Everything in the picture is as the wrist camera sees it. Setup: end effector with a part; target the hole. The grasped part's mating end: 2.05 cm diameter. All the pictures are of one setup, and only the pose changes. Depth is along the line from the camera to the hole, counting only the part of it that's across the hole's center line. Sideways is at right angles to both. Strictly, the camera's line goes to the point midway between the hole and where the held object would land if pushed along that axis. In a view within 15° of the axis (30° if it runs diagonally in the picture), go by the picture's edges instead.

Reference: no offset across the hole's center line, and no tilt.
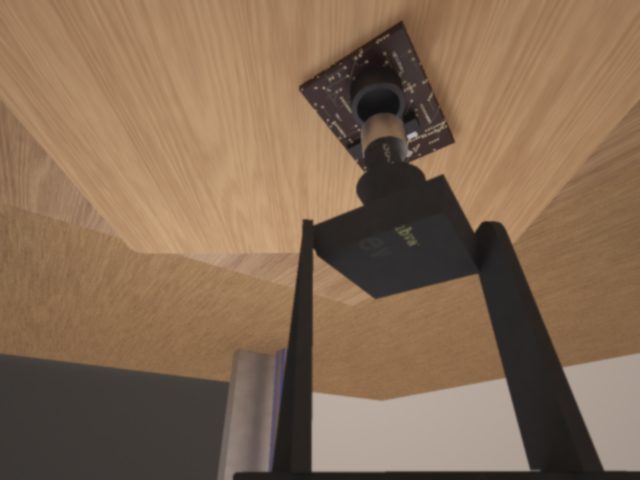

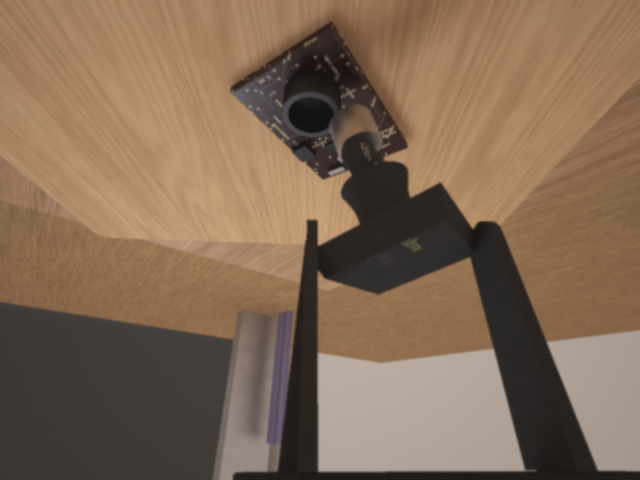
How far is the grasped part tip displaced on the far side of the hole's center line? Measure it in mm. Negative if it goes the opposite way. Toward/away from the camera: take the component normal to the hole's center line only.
0

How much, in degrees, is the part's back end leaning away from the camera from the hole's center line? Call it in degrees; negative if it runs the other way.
+1

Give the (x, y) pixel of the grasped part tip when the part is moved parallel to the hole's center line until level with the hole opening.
[350, 116]

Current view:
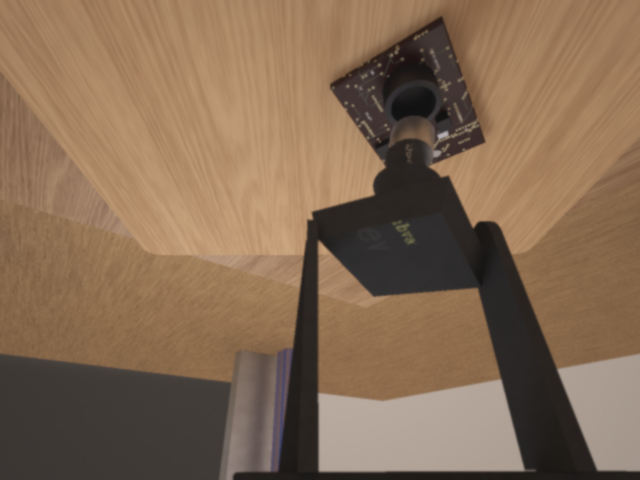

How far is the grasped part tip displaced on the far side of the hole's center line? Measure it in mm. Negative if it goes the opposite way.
+4

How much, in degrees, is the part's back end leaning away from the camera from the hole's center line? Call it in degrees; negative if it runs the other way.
-6

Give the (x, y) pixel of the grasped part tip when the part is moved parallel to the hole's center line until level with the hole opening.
[408, 114]

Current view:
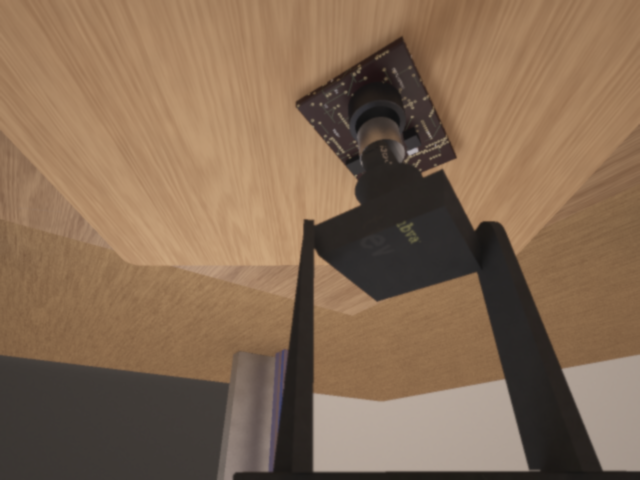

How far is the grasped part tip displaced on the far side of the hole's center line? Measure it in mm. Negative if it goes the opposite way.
+2

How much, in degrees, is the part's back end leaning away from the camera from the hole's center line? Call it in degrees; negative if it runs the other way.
-2

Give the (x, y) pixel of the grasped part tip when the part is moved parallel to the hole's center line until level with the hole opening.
[377, 129]

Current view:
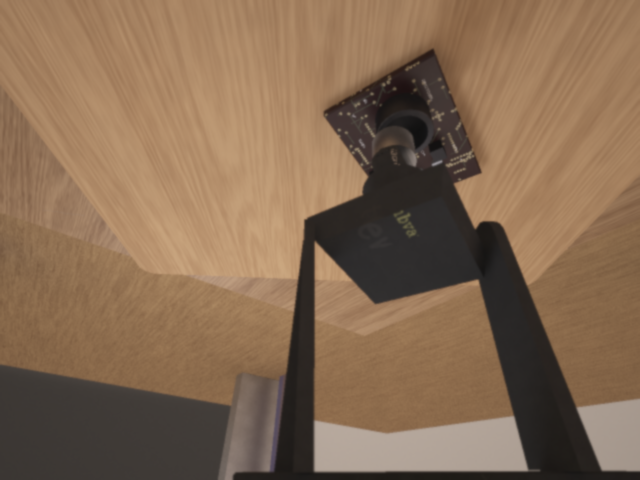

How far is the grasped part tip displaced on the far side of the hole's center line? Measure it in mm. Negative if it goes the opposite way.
+2

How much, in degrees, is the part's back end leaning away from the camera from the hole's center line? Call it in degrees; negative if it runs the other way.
-5

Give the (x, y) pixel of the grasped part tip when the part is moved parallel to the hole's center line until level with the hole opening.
[392, 142]

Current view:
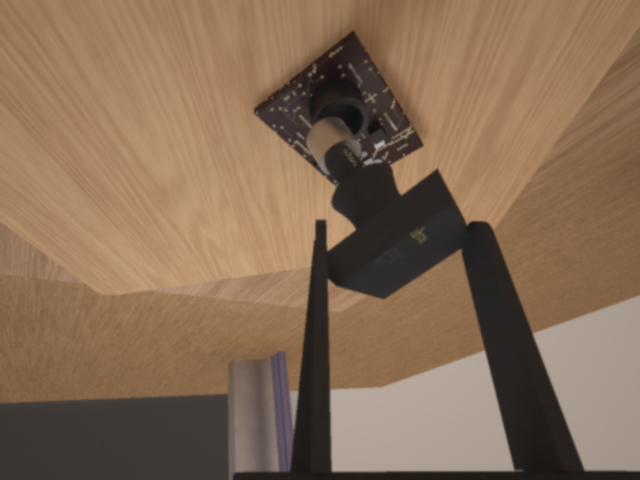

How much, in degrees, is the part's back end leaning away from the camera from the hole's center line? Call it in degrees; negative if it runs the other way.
+5

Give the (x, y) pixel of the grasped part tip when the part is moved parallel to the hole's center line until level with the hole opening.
[323, 127]

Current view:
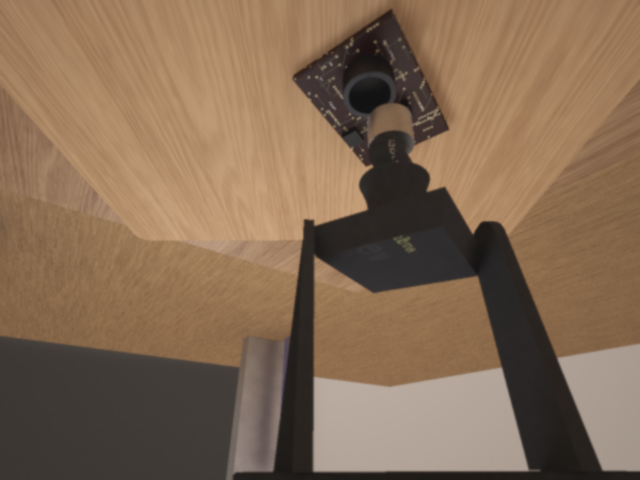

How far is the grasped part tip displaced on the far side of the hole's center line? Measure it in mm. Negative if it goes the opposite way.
-4

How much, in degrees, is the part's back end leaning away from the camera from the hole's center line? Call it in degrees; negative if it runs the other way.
+4

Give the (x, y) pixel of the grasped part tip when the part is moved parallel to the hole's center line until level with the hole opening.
[384, 86]

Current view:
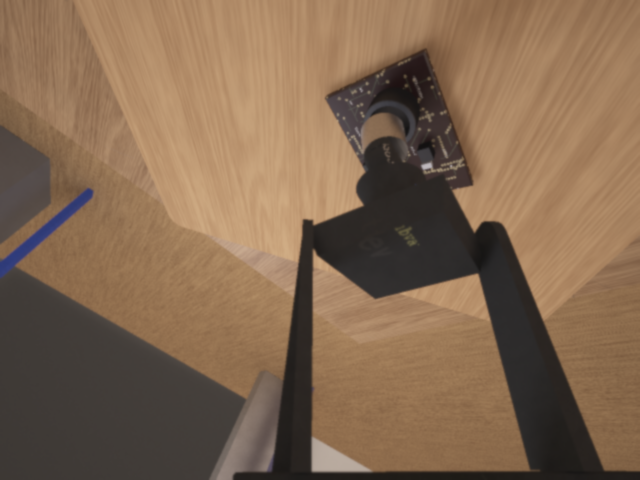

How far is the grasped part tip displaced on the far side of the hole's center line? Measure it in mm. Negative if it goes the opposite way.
-6

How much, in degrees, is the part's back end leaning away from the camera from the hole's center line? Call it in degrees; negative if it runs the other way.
+3

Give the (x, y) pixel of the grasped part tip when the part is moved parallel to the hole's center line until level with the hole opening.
[388, 114]
